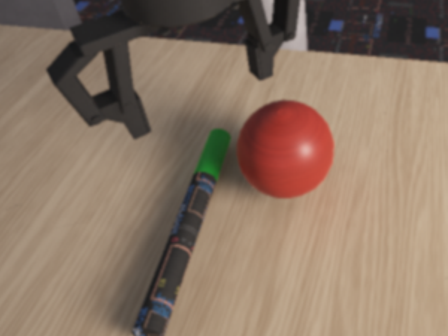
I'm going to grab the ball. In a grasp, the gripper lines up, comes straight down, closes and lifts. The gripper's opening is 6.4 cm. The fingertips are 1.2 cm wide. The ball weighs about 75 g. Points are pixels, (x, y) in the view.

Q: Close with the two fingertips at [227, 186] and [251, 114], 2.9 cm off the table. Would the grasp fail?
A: Yes
